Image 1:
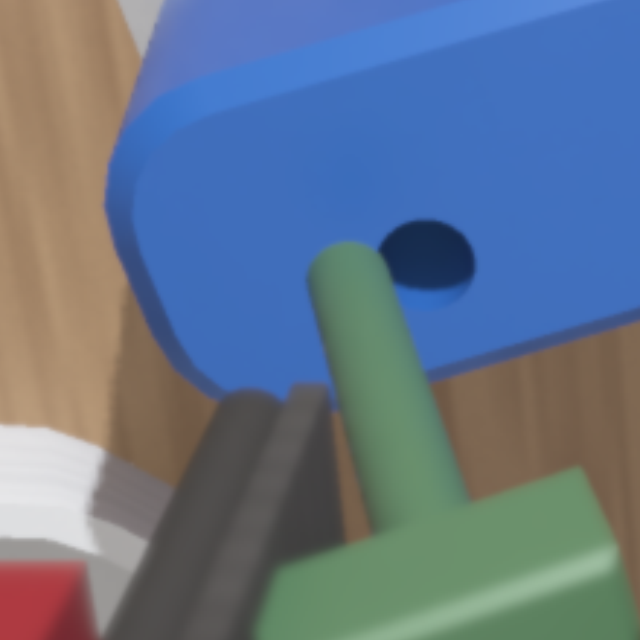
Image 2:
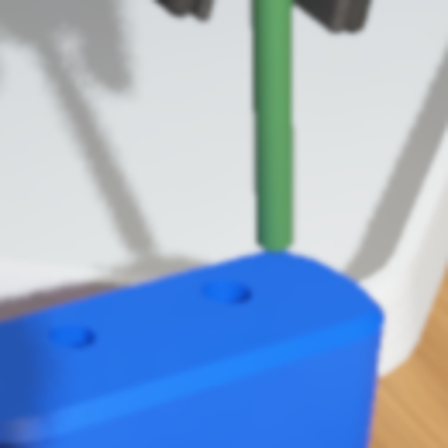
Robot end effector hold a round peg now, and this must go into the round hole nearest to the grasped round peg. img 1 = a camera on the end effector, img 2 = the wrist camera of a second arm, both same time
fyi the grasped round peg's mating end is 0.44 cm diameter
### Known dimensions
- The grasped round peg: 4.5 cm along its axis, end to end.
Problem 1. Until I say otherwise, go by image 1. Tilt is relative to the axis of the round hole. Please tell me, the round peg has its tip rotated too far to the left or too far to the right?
Too far to the left.
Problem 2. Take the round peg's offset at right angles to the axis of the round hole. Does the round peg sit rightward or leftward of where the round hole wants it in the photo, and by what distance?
Leftward, 4 mm
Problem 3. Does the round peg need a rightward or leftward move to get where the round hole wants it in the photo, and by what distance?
Rightward, 4 mm
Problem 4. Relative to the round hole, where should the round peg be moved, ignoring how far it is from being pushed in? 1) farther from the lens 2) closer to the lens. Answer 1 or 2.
1
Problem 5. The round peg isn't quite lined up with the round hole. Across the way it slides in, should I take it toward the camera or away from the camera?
away
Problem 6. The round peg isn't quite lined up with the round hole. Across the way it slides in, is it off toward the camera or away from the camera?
toward
